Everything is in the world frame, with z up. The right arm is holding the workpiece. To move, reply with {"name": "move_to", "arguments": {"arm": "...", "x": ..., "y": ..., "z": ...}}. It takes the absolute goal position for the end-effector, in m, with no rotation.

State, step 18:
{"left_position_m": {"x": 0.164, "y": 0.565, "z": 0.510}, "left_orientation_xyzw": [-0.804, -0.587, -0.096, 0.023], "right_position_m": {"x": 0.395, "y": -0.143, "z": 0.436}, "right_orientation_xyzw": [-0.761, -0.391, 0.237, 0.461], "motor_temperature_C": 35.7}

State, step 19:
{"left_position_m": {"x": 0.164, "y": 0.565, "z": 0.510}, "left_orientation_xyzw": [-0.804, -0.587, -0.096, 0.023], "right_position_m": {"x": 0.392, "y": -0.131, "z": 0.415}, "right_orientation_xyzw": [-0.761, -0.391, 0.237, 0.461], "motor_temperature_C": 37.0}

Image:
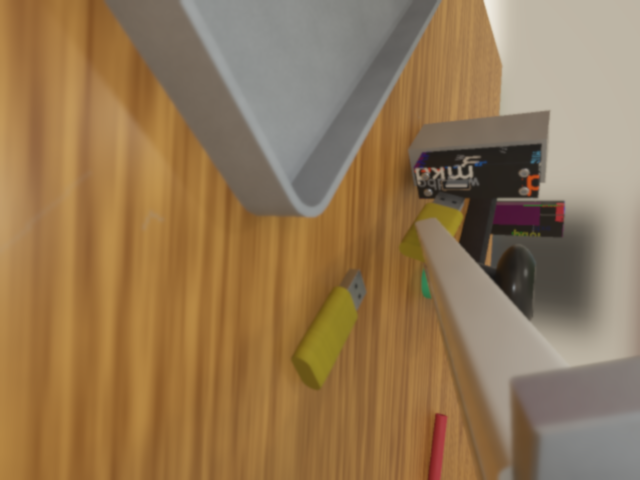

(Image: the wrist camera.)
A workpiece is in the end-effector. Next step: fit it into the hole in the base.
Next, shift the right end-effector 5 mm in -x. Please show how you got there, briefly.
Now at {"x": 0.392, "y": -0.131, "z": 0.415}
Move by {"x": -0.005, "y": 0.000, "z": 0.000}
x: 0.392 - 0.005 = 0.387
y: -0.131 + 0.000 = -0.131
z: 0.415 + 0.000 = 0.415
=> {"name": "move_to", "arguments": {"arm": "right", "x": 0.387, "y": -0.131, "z": 0.415}}
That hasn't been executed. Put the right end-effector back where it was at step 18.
{"name": "move_to", "arguments": {"arm": "right", "x": 0.395, "y": -0.143, "z": 0.436}}
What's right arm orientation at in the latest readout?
[-0.761, -0.391, 0.237, 0.461]
